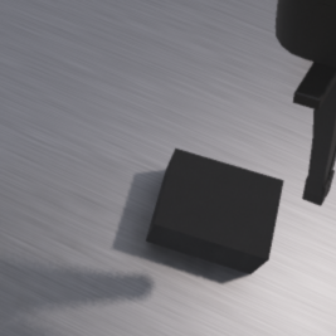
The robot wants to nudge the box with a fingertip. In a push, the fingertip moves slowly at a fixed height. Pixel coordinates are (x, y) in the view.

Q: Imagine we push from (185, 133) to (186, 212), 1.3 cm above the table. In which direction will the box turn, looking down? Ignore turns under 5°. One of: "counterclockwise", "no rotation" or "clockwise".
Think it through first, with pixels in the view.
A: In the view, it goes mostly down.
The center of mass is at (213, 211).
The push's line passes left of the center of mass.
Pushing down, left of the center of mass, turns it counterclockwise.
Answer: counterclockwise
